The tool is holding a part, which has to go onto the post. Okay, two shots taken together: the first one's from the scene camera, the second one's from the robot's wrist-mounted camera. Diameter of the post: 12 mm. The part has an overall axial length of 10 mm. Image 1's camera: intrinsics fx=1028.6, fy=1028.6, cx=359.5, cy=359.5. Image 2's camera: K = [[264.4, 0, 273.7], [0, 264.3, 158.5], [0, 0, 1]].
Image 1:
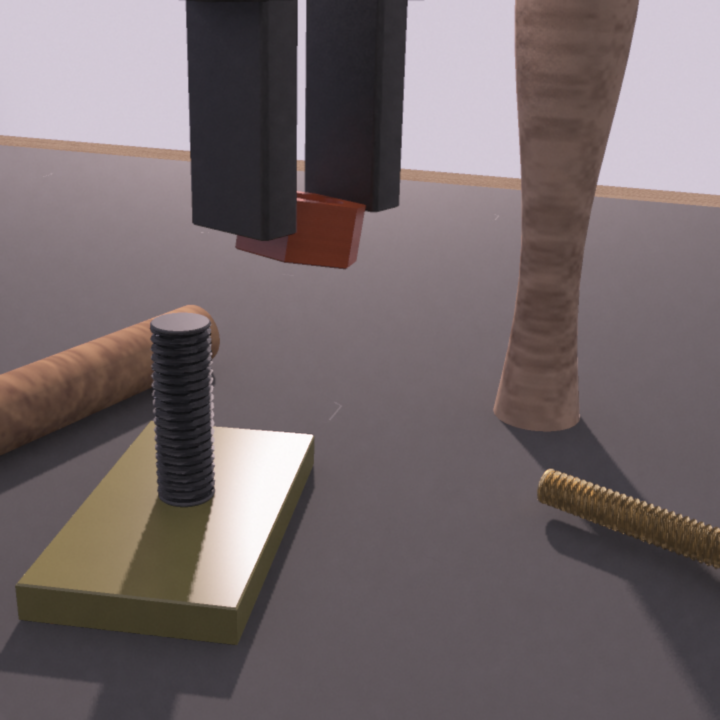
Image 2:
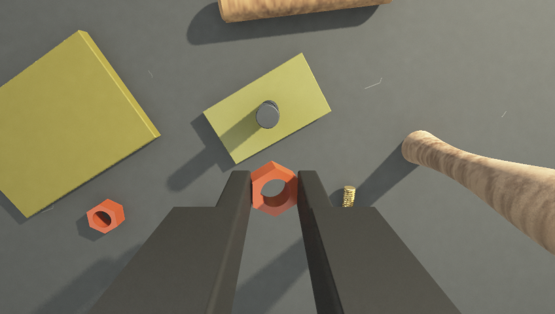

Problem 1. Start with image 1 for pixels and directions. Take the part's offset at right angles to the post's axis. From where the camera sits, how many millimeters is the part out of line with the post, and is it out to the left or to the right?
21.1 mm, to the right
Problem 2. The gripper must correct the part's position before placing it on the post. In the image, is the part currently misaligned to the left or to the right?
To the right
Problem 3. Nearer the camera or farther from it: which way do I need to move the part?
Farther from it.
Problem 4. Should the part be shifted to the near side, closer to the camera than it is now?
No
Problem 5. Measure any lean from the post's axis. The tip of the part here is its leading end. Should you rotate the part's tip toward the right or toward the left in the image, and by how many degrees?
Toward the right, 9°
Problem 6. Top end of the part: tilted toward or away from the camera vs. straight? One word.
away
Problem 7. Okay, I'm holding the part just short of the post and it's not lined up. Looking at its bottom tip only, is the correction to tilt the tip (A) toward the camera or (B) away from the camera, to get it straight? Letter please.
B
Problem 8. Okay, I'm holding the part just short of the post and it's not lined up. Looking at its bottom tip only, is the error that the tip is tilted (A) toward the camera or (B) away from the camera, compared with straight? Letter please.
A
